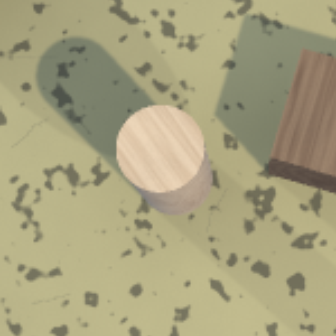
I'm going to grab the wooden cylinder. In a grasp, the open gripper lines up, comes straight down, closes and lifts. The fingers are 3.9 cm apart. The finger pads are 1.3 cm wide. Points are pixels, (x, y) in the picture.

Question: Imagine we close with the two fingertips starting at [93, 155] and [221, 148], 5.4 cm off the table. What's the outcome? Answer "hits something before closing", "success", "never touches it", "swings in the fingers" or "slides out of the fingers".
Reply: success
